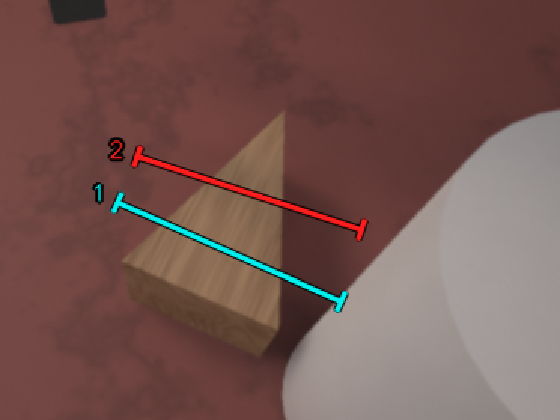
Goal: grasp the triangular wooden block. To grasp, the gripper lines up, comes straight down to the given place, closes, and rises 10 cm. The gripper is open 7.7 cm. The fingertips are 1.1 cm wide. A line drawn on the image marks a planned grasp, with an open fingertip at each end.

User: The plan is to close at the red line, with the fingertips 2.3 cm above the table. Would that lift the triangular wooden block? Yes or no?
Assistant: Yes
